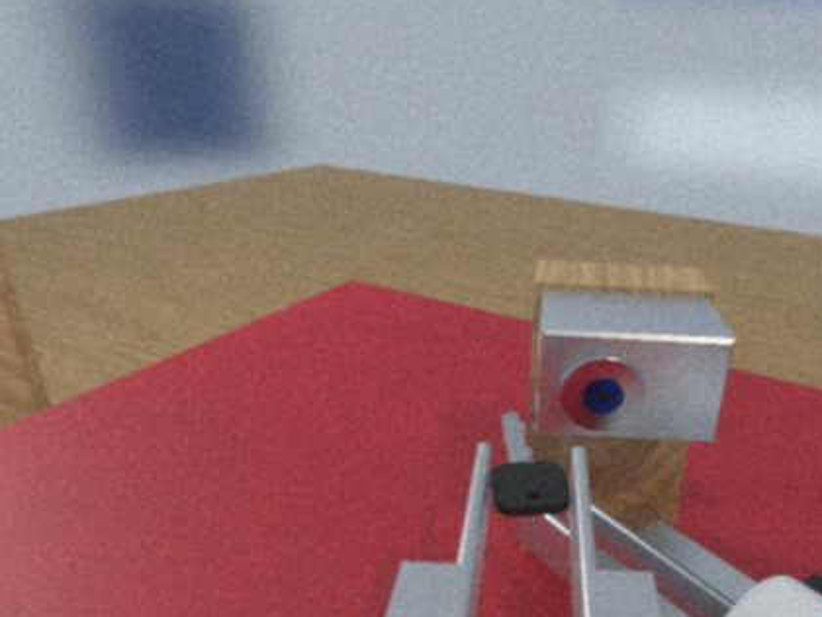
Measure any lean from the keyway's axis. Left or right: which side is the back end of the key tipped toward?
Right
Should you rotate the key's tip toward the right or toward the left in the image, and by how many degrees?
Toward the right, 9.8°
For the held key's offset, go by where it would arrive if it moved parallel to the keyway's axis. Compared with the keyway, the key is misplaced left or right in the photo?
Left
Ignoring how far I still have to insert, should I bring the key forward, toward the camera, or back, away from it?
I should bring it forward.
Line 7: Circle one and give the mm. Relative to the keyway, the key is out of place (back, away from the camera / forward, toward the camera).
Back, away from the camera, 5.7 mm
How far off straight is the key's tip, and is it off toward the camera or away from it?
3.7°, away from the camera
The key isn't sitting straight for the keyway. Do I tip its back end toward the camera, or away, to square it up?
Away
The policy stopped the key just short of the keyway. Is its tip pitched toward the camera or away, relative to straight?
Its tip is pitched away from the camera.
